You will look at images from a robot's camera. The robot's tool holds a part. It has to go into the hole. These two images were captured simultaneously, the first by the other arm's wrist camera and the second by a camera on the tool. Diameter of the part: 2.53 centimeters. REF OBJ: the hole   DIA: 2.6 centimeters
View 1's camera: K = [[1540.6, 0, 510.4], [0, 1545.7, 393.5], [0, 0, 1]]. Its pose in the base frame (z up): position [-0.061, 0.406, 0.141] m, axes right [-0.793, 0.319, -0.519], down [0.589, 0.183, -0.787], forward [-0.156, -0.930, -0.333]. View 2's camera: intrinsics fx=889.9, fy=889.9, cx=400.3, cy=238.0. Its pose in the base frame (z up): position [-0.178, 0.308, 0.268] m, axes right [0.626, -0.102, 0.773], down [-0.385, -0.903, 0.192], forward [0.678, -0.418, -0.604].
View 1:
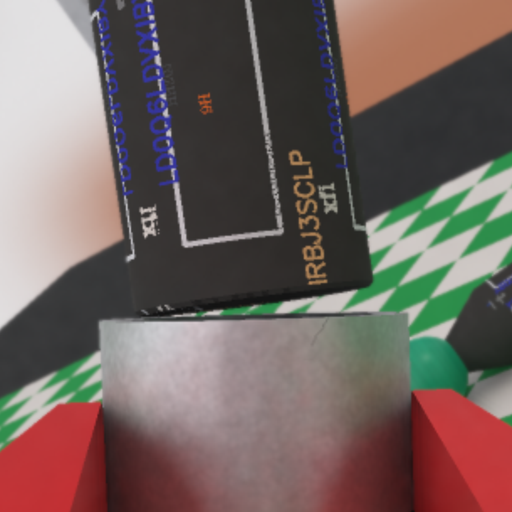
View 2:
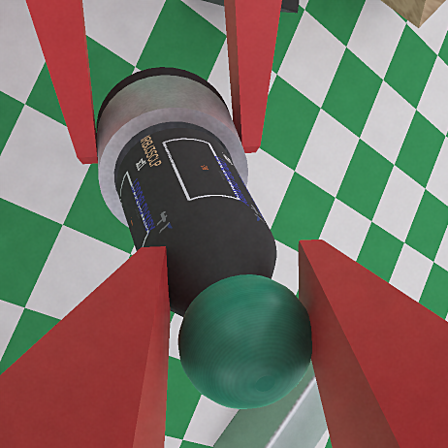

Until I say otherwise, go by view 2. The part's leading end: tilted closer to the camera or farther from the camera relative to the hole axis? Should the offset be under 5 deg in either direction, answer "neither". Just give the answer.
neither
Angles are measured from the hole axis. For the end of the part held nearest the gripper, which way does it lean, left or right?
right
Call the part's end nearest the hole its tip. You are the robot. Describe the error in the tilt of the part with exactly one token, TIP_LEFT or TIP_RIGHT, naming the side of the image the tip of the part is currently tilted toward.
TIP_LEFT
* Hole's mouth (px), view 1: (256, 316)
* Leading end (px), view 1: (256, 301)
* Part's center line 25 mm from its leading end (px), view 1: (222, 66)
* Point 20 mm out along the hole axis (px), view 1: (249, 126)
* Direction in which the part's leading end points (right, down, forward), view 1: [0.14, 0.99, 0.04]
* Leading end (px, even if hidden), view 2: (175, 179)
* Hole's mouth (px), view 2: (175, 176)
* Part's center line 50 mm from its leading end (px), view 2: (232, 309)
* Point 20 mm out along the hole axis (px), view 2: (184, 217)
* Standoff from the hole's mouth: 1.6 mm
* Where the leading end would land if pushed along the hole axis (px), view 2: (175, 176)
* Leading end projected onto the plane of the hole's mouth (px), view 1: (256, 316)
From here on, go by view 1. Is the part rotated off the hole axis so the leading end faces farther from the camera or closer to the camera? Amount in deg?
Closer, 3 deg
